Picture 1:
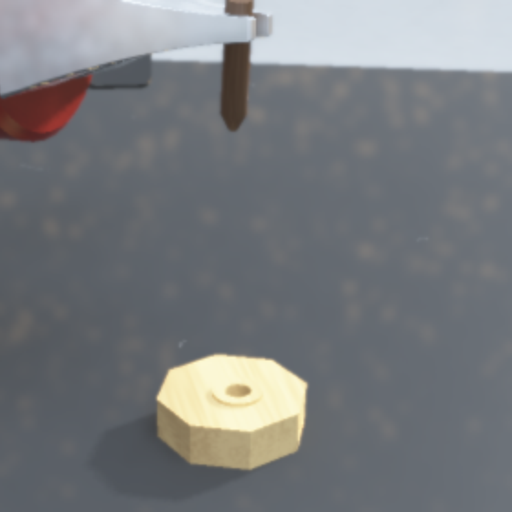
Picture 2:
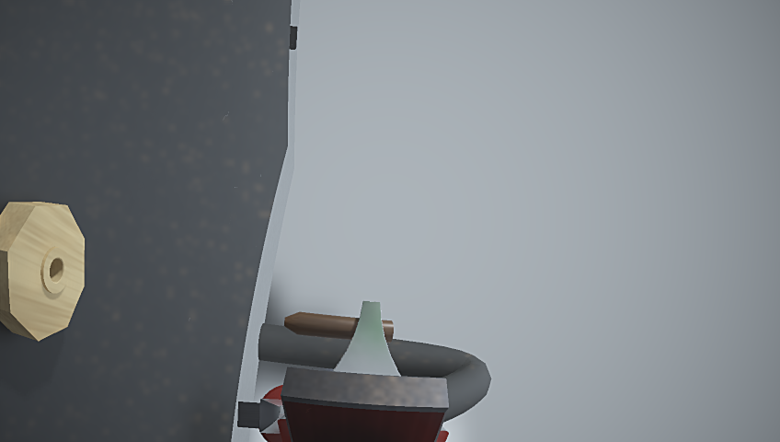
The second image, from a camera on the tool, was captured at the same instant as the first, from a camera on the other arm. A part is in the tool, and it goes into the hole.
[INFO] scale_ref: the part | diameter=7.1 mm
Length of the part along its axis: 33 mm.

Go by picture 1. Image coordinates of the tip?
(232, 129)
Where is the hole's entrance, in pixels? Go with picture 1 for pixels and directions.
(237, 390)
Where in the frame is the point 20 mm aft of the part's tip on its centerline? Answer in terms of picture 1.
(236, 52)
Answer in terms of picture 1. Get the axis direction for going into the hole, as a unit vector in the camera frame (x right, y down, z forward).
[-0.01, 0.84, 0.54]
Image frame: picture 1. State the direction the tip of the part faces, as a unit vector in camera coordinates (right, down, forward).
[-0.04, 0.77, 0.64]
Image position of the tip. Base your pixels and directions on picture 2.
(284, 321)
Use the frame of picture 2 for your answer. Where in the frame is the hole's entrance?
(57, 270)
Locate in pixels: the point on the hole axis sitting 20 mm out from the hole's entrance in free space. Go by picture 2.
(102, 279)
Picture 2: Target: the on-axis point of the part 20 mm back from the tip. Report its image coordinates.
(349, 328)
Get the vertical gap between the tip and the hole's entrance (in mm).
81.2
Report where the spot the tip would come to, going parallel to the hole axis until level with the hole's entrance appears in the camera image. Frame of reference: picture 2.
(61, 283)
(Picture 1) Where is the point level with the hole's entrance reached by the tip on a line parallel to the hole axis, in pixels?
(228, 398)
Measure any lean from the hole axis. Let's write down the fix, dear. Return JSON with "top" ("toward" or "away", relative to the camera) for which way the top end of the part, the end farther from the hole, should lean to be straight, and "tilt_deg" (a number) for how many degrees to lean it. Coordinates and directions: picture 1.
{"top": "away", "tilt_deg": 7}
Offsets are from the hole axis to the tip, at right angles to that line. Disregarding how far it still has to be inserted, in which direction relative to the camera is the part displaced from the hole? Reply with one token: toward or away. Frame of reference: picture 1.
toward
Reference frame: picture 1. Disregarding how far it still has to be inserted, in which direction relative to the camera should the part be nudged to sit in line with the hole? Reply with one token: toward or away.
away
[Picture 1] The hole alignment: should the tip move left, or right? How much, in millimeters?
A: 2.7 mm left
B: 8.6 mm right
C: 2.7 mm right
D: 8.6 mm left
C
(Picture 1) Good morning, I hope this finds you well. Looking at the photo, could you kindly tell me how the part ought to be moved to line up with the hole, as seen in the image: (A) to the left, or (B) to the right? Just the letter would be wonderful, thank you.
B
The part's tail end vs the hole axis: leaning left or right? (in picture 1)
right
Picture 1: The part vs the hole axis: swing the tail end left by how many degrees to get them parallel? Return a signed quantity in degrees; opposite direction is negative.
2
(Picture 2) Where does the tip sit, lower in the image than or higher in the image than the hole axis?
lower
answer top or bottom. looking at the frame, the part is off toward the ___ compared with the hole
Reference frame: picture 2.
bottom
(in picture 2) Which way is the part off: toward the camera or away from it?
Away from the camera, 3.6 mm.
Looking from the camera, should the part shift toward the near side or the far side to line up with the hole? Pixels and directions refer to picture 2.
Near side
